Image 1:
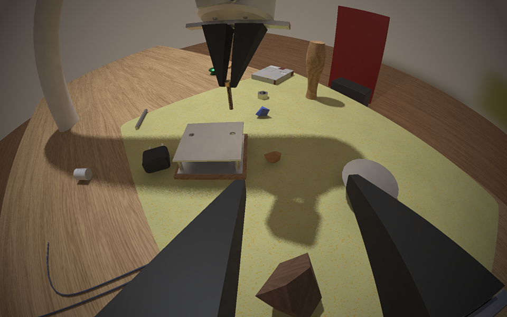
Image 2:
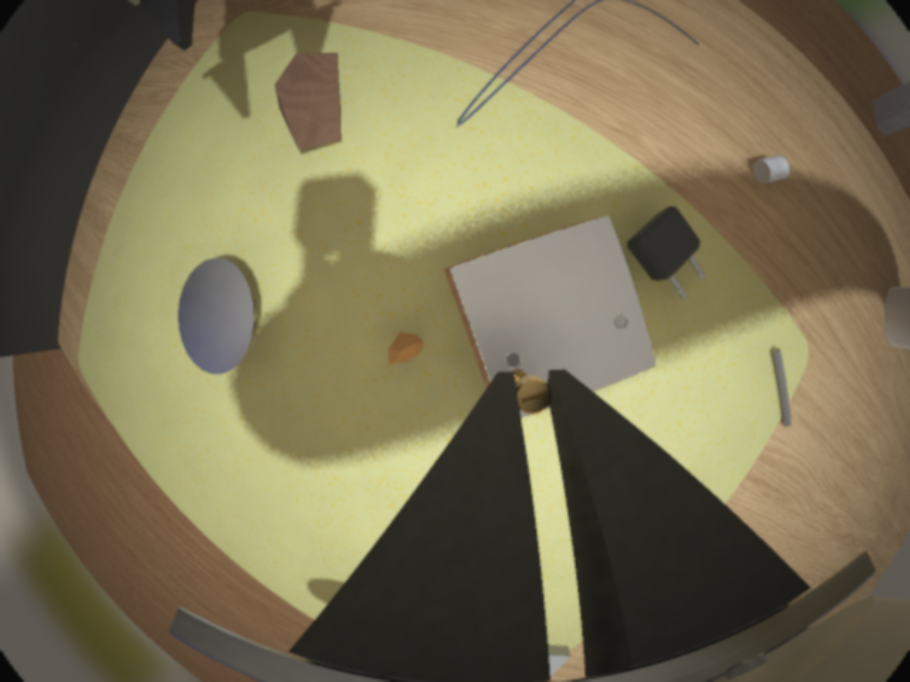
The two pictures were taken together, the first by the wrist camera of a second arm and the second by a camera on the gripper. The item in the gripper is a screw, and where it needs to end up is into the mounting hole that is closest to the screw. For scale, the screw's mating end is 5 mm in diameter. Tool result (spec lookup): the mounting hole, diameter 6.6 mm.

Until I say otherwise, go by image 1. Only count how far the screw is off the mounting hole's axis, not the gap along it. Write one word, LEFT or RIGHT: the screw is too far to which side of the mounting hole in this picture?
RIGHT

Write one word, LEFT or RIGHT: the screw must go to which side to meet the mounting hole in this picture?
LEFT

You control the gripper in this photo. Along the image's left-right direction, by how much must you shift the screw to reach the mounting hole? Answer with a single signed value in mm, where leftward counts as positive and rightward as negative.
+1.3 mm

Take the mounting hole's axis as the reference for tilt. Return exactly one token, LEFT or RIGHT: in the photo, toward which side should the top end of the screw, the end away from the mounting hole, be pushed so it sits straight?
RIGHT
